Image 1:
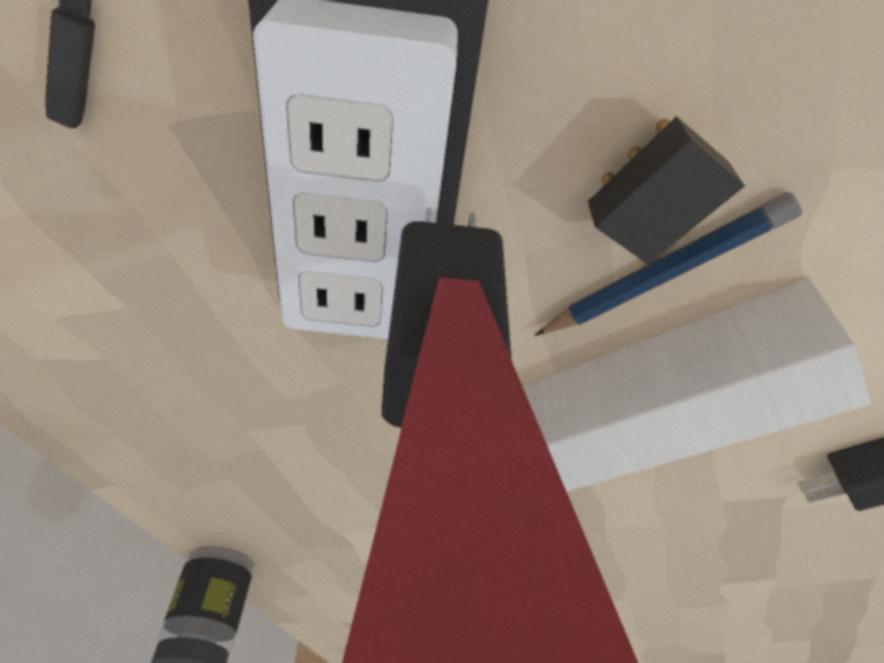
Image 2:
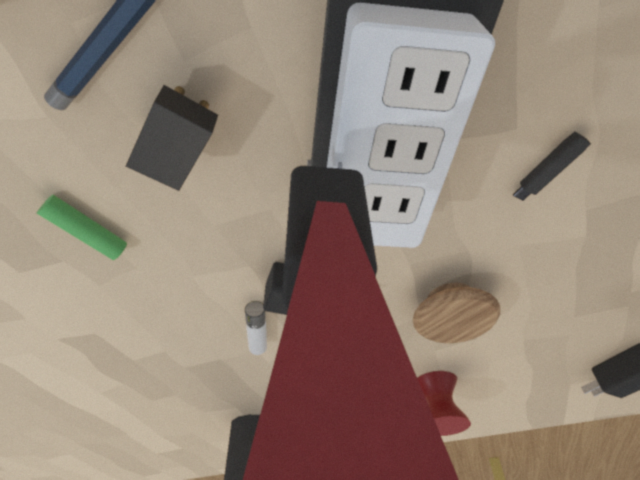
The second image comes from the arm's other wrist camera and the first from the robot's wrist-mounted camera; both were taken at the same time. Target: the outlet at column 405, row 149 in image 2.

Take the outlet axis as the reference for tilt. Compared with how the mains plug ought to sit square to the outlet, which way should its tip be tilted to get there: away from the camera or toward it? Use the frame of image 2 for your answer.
Toward it

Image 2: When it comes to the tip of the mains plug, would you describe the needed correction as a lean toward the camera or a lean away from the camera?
Toward

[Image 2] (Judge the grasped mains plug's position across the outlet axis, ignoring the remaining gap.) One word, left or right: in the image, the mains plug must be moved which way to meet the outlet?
right

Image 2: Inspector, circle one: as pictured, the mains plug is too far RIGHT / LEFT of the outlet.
Left

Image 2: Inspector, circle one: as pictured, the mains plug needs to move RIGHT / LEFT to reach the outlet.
Right
